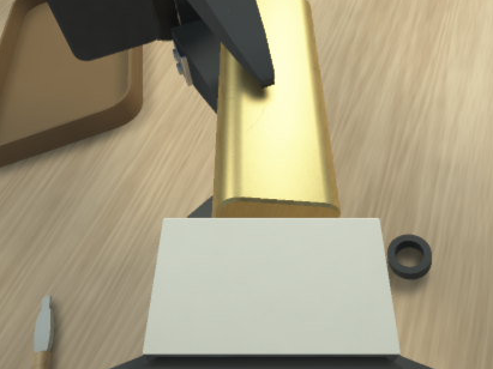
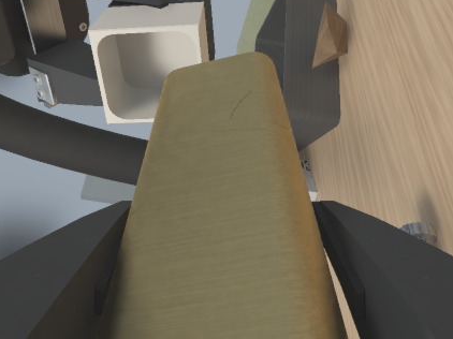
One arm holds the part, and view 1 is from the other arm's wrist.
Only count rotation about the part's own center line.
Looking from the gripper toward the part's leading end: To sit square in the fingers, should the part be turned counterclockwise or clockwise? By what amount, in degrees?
Clockwise, 13°
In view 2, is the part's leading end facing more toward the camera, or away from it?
Away
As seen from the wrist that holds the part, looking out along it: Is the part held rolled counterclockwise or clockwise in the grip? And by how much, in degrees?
Counterclockwise, 13°
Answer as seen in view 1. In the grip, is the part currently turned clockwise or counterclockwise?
Clockwise
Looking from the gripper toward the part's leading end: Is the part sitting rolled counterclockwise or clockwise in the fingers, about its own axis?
Counterclockwise
